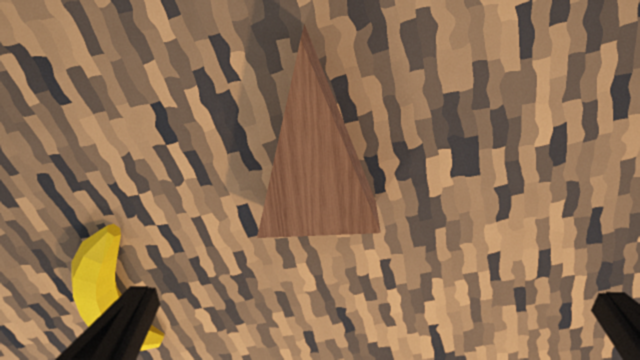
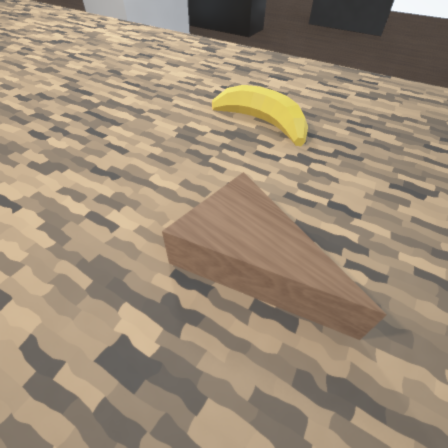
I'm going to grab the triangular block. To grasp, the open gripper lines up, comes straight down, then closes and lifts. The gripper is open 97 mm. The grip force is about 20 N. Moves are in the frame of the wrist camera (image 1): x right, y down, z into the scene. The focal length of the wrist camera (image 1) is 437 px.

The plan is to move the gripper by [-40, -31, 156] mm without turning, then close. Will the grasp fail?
Yes
